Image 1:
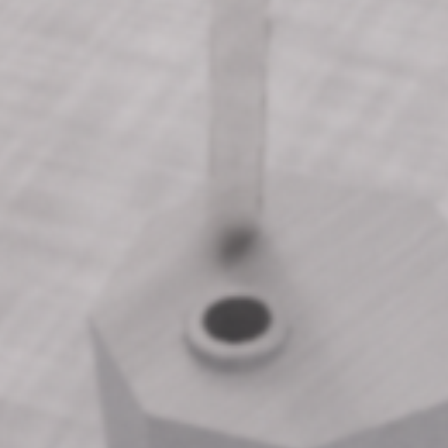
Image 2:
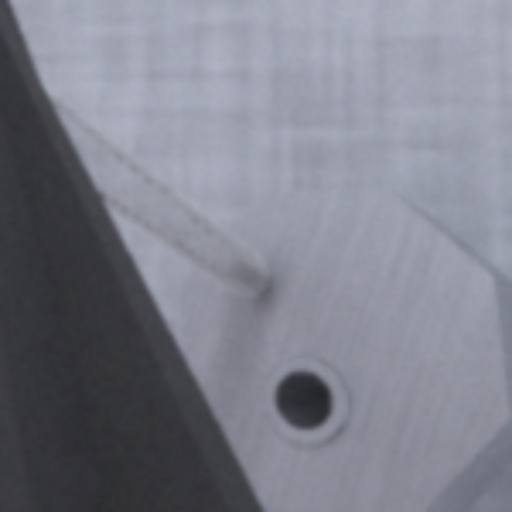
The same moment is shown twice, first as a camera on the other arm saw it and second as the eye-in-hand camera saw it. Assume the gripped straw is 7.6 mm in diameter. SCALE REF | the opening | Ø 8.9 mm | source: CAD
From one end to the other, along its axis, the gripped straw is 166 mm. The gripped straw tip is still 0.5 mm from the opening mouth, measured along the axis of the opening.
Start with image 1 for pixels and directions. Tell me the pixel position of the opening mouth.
(236, 319)

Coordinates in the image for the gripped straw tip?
(235, 209)

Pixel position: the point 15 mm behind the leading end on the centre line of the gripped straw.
(237, 114)

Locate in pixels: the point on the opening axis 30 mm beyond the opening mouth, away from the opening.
(221, 128)

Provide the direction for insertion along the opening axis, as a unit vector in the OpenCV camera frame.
[0.07, 0.75, 0.65]

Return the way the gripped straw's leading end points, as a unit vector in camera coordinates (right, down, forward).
[-0.01, 0.79, 0.62]

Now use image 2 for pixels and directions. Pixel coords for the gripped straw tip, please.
(245, 273)

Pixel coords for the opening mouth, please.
(303, 400)

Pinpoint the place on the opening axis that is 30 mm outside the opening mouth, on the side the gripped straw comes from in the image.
(247, 393)

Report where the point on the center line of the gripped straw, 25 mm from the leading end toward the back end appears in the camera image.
(204, 244)

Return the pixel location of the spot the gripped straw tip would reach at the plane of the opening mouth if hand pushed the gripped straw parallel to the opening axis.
(246, 274)

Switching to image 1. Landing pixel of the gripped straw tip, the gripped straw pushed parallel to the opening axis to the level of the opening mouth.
(235, 212)

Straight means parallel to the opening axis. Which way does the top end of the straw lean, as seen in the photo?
Right

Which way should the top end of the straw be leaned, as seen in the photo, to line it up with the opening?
Left

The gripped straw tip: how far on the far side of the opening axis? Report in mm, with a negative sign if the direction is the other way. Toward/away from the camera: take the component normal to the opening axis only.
21

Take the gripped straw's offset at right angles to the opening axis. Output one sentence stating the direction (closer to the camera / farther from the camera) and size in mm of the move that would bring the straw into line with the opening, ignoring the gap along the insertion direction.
Move it 21 mm closer to the camera.

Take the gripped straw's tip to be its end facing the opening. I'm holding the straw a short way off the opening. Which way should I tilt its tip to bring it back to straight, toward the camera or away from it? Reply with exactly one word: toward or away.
away

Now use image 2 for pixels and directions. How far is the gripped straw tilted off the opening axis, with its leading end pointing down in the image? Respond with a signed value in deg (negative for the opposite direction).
5

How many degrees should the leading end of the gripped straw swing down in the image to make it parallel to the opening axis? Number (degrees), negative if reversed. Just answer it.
-5
